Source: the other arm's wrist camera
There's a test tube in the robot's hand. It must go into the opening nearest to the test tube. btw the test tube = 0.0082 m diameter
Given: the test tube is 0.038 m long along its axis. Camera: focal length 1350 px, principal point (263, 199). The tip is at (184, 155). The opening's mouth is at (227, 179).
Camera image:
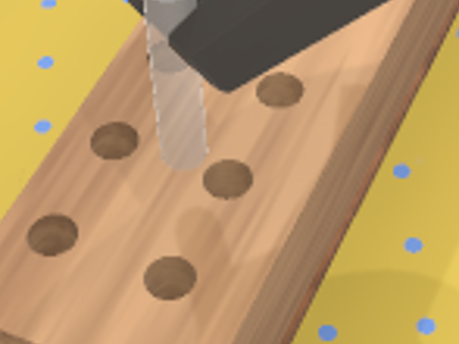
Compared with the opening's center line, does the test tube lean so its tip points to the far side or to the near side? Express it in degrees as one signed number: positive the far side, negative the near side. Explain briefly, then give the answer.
If it were straight, the test tube would be seen about 39° from end-on
It's seen about 45° from end-on
Its tail end leans 45 - 39 = 6° to the far side, so its tip points to the near side
Final answer: -6
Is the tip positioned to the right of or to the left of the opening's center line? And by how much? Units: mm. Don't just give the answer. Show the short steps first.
Tip at (184, 155), opening at (227, 179)
Gap along the axis ≈ 7.9 mm
Pushed straight in, it lands at (187, 183)
Its miss has a component of 40.2 px left
Scale that way ≈ 5.53 px/mm
Offset = 40.2 / 5.53 = 7.3 mm
Final answer: 7.3 mm left
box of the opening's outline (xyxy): [202, 159, 252, 199]
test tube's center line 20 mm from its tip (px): (176, 70)
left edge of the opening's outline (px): (202, 182)
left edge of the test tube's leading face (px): (163, 157)
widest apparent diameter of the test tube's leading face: 42 px
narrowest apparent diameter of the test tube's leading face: 29 px
